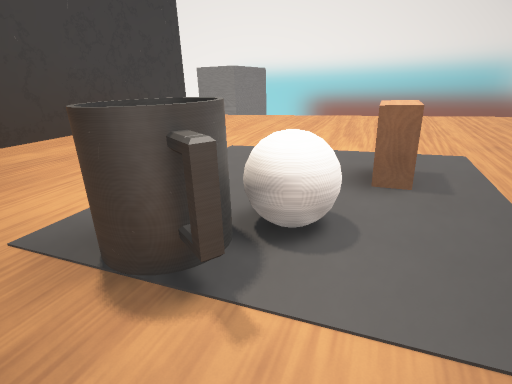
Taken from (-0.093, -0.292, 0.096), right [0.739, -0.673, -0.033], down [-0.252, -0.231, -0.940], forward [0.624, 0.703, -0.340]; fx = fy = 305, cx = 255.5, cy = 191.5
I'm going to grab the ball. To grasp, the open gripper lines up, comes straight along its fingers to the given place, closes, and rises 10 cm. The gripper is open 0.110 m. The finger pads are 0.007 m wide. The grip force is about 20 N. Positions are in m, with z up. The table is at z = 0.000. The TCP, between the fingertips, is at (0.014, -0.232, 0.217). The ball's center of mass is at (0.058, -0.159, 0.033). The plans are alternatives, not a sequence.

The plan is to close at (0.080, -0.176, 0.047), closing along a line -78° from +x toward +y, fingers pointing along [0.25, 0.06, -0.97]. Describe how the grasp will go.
It slips out as the fingers close.

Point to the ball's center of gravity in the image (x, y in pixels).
(291, 178)

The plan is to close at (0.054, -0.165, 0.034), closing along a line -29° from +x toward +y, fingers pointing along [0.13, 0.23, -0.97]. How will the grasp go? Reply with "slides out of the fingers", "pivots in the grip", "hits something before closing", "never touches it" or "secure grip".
hits something before closing
